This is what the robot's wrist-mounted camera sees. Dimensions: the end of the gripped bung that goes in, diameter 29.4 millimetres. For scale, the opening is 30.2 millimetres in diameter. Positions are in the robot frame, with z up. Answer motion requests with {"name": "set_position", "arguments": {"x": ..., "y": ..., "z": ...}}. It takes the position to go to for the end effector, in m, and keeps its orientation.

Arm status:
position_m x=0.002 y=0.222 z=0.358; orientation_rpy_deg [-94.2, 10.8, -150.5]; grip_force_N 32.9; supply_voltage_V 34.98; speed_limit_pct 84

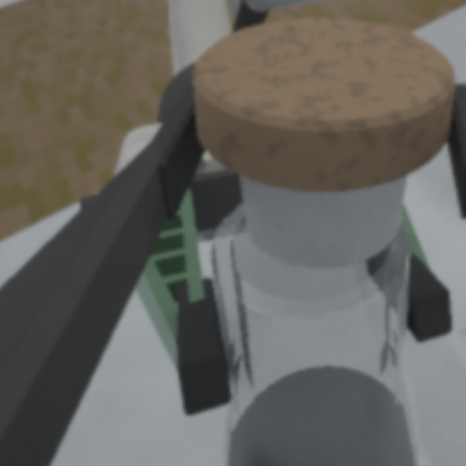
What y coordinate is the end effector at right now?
0.222
